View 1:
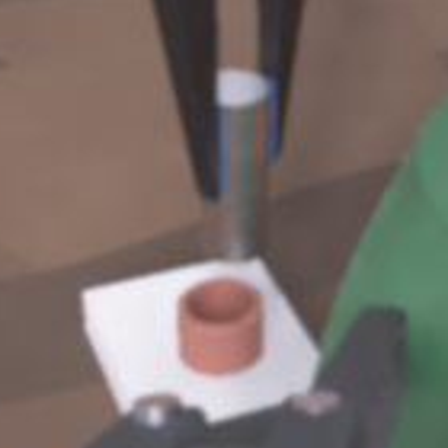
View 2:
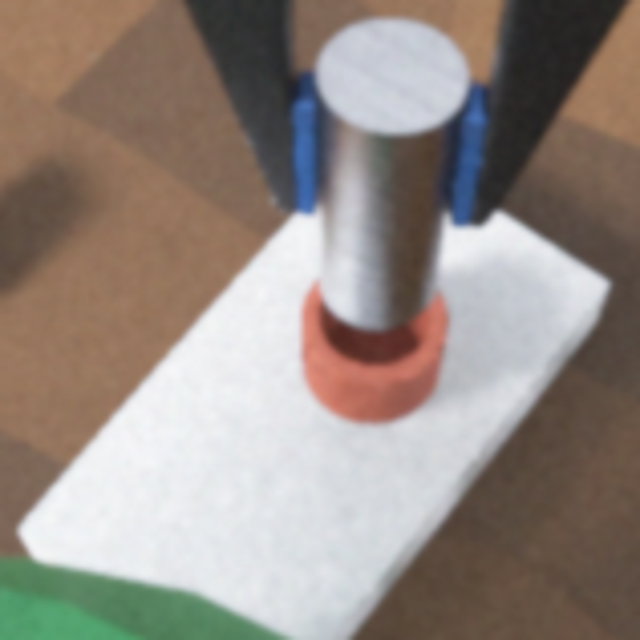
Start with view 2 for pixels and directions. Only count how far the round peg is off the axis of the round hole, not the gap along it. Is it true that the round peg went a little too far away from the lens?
No
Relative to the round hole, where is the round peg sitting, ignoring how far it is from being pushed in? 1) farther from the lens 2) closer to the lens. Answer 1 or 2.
2
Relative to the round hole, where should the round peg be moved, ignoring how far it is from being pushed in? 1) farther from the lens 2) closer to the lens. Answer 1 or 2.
1
